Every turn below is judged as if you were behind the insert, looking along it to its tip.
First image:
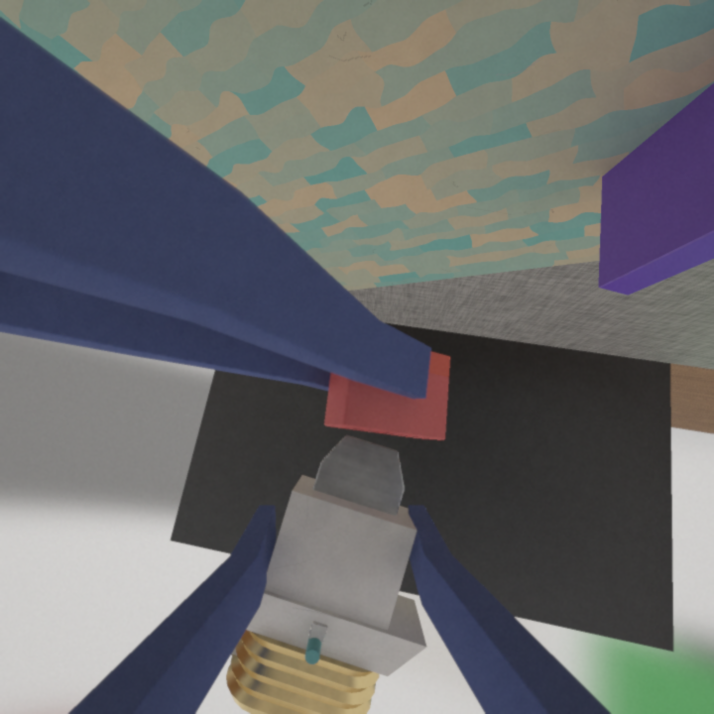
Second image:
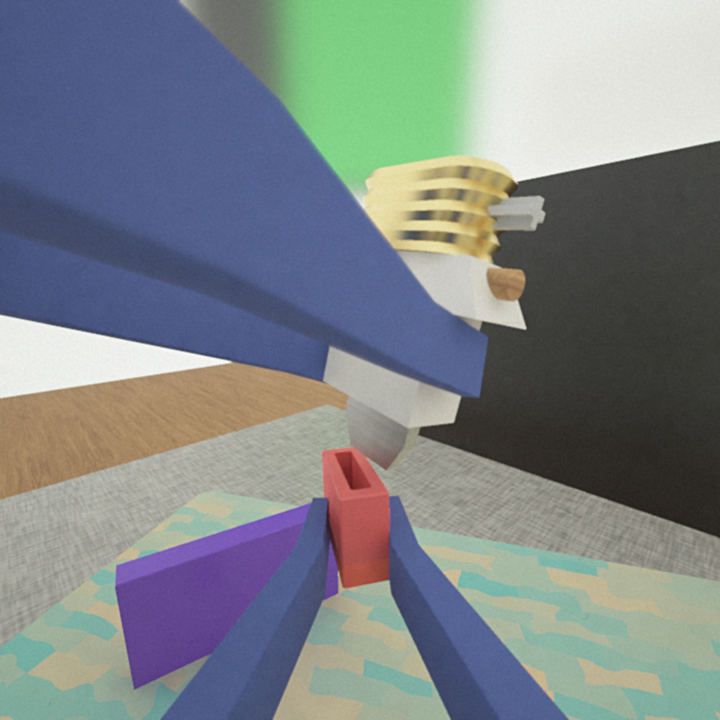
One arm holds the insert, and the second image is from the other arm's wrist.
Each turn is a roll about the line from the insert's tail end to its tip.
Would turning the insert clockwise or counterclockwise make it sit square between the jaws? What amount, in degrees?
clockwise, 2.5 degrees
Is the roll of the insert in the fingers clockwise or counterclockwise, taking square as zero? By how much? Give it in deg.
counterclockwise, 2.5 degrees
